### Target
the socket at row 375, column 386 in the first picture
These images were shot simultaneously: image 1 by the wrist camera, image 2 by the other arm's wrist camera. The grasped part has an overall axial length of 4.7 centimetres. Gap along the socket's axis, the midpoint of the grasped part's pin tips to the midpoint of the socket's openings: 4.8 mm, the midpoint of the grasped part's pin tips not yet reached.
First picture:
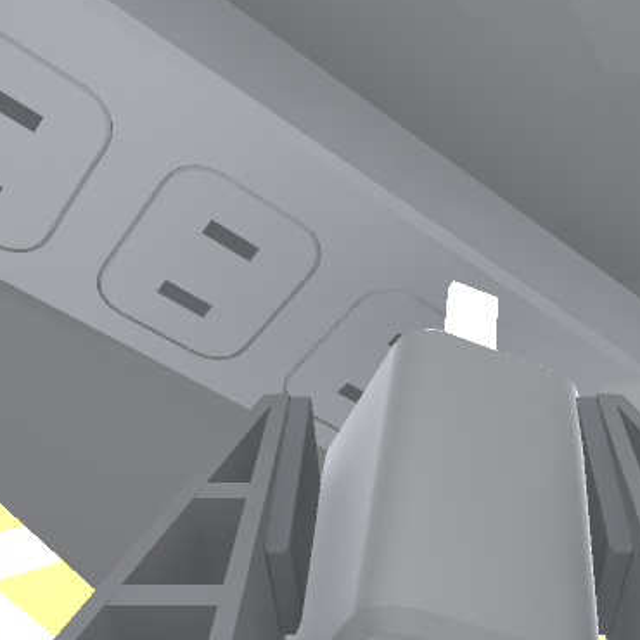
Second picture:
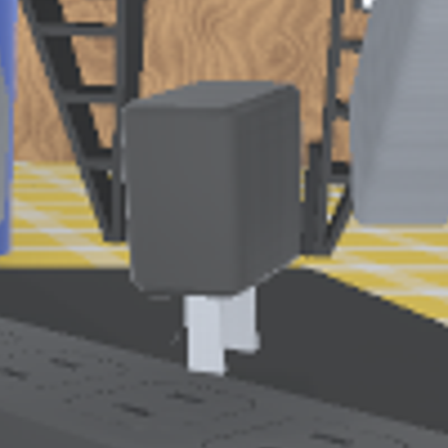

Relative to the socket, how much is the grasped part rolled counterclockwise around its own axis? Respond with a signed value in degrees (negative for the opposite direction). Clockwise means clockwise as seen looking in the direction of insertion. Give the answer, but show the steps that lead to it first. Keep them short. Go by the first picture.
Across its tip, its midline runs from (431, 312) to (473, 328)
Matched to the socket, that would run from (434, 309) to (470, 331)
So it's rolled about 15° counterclockwise
Answer: 15

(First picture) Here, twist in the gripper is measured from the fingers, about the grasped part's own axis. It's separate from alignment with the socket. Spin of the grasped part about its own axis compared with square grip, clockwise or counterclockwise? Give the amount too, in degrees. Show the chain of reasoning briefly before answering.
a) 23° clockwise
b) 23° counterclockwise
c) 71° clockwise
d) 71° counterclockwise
Across its tip, its midline runs from (431, 312) to (473, 328)
Square in the fingers, that would run from (429, 319) to (475, 322)
So it's rolled about 23° clockwise
Answer: a

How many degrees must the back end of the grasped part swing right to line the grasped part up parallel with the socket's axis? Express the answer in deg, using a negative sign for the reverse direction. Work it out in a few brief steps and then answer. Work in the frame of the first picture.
Tip at (452, 320)
30 mm back along its center line: (436, 527)
If it were straight, that would be at (461, 508)
The difference has a component of 24.4 px left
At about 9.62 px/mm, that's 24.4 / 9.62 = 2.5 mm
Its back end leans asin(2.5 / 30) = 5° that way, so its tip points right
Answer: 5

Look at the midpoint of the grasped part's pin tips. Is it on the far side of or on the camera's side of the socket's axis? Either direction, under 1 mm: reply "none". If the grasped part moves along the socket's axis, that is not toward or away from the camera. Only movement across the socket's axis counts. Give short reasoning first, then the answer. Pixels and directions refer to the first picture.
The first picture: tip at (452, 320), socket at (386, 375)
The second picture: tip at (223, 360), socket at (161, 404)
Let g be the gap along the axis, d the offset away from the first picture's camera, and s the offset to the right in the first picture
s ≈ 9.3 mm
In the first picture it looks -7.7 mm out along the axis: 0.69 g + 0.72 d - 0.04 s = -7.7
In the second picture it looks 8.2 mm out along the axis: 0.97 g - 0.25 d - 0.03 s = 8.2
Solving: g = 4.9 mm, d = -14.9 mm
Answer: Camera's side

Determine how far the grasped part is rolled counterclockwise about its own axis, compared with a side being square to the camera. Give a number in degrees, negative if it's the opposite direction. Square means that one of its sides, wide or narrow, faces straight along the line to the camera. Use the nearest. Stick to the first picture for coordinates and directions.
-22

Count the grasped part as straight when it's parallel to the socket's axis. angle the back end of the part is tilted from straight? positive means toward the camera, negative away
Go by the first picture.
-7°

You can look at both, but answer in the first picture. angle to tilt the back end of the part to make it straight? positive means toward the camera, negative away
+7°
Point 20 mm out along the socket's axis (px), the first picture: (380, 483)
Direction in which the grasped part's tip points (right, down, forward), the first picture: [0.10, -0.63, 0.77]
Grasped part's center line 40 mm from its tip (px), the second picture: (214, 137)
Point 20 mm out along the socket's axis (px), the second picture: (166, 287)
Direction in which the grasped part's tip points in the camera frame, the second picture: [0.05, 0.95, 0.30]
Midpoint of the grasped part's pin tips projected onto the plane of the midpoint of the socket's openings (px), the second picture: (222, 386)
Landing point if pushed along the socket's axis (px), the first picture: (451, 298)
